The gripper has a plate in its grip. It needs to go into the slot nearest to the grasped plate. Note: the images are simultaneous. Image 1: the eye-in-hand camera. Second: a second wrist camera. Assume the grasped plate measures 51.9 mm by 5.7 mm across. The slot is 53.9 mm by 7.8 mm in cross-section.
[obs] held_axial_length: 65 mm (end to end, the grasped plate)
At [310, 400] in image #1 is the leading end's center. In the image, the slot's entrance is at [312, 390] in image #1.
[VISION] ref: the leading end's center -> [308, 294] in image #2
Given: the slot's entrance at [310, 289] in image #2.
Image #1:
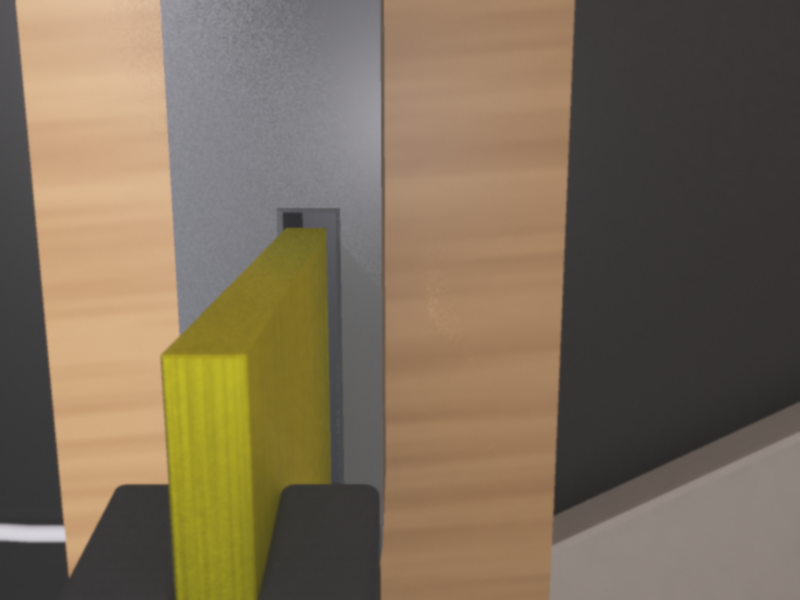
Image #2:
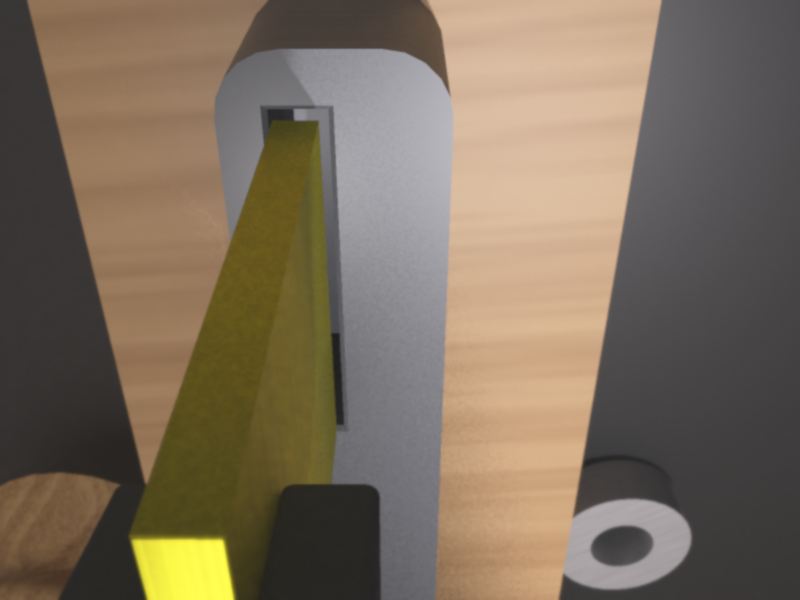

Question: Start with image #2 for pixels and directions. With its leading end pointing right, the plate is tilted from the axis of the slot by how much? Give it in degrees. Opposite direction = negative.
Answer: 0.3
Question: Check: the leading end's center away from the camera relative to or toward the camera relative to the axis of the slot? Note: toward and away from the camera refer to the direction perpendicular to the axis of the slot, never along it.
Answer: Toward
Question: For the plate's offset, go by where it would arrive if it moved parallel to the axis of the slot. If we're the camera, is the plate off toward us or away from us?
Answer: toward us
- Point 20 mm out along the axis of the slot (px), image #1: [296, 439]
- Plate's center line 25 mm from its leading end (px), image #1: [289, 470]
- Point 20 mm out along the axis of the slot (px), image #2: [295, 378]
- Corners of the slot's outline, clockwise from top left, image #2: [266, 111], [328, 111], [344, 428], [296, 428]
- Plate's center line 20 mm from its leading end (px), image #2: [292, 386]
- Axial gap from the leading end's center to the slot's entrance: 2.5 mm
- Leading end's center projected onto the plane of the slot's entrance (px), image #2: [310, 284]
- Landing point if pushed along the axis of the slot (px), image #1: [312, 395]
